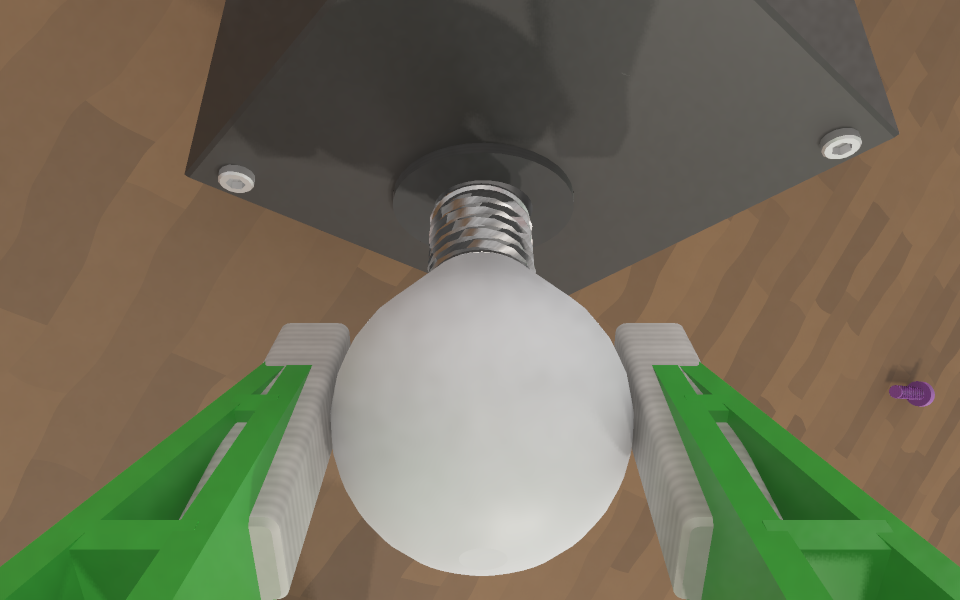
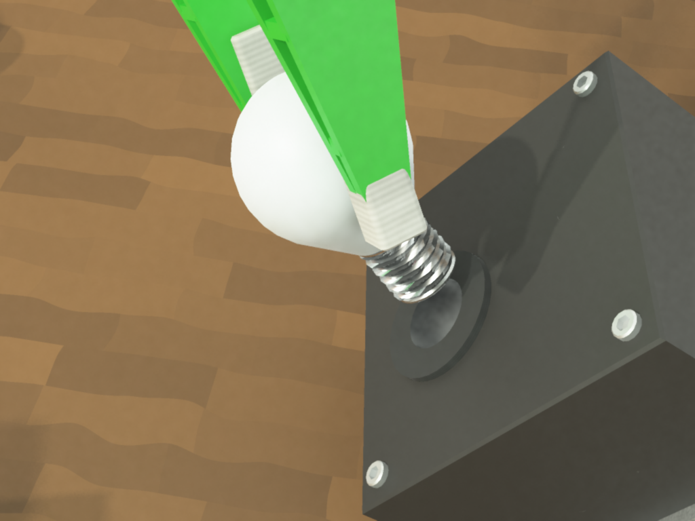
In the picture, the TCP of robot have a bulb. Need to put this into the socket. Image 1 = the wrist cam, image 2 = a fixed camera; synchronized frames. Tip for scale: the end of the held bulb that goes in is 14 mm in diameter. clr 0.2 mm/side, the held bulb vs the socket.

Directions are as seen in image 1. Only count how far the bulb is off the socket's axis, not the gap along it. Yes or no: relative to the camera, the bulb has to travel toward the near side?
No

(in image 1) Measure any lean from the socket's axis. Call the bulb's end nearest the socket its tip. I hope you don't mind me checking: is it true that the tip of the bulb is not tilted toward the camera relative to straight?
Yes
